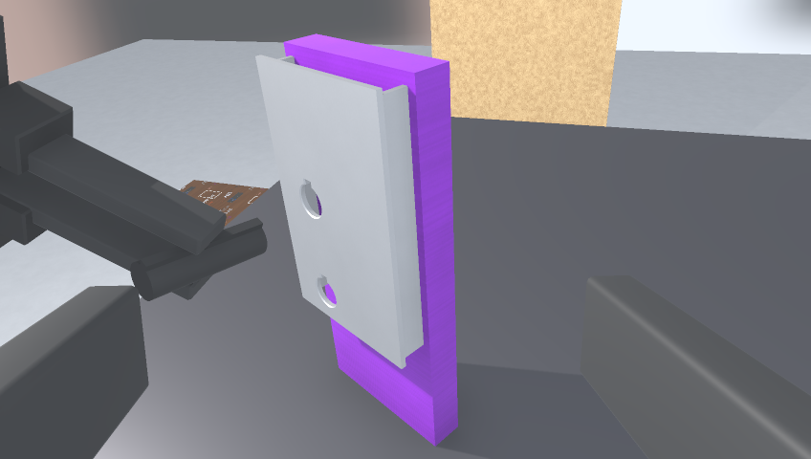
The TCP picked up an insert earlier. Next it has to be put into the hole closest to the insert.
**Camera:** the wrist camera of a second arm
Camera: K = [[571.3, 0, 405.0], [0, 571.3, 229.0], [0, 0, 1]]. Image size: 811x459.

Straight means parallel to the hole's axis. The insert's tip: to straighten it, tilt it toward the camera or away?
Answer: Toward, by 11.0°.
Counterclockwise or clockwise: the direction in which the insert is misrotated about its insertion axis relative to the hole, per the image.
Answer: clockwise
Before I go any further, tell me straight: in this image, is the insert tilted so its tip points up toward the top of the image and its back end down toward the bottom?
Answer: No
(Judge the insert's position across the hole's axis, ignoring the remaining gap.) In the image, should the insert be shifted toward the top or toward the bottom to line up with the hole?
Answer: Toward the top
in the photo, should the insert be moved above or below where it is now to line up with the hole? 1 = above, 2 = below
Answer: 1
